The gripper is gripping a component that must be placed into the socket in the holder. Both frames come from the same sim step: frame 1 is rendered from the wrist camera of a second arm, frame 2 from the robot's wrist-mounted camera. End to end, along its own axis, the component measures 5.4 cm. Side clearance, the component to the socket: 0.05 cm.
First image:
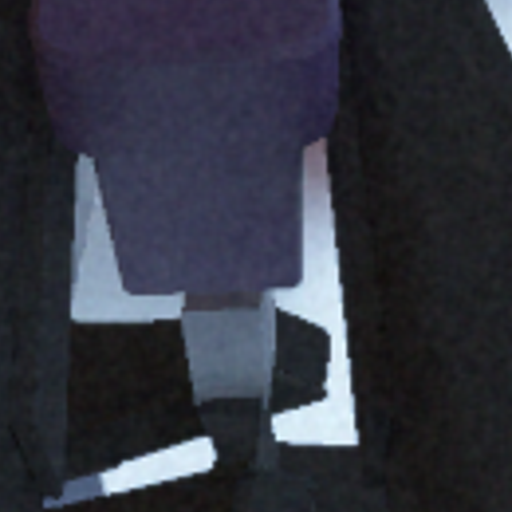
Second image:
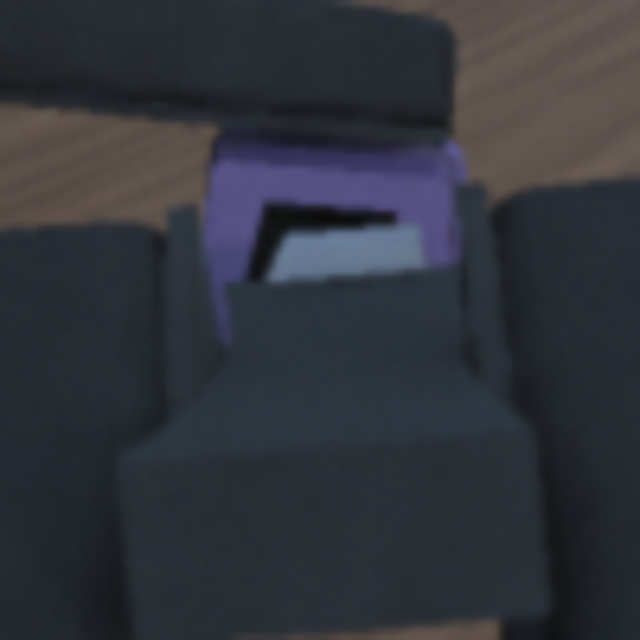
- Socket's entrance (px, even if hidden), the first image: (209, 196)
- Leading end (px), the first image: (228, 266)
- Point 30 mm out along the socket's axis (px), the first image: (229, 379)
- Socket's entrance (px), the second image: (325, 262)
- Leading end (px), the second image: (356, 283)
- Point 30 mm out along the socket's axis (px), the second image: (306, 342)
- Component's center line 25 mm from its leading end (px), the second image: (349, 361)
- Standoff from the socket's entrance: 13.3 mm
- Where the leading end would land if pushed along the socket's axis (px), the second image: (359, 254)
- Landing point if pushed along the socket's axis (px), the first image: (219, 169)
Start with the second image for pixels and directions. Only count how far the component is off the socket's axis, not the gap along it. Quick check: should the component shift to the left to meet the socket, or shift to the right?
It should shift to the left.
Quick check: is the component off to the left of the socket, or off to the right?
It's off to the right.
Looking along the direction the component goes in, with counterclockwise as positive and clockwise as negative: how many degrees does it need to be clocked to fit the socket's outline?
-10°
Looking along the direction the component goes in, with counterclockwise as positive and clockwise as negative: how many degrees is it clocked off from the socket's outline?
10°
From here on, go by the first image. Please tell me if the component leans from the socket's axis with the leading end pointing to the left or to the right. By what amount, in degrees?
0 degrees
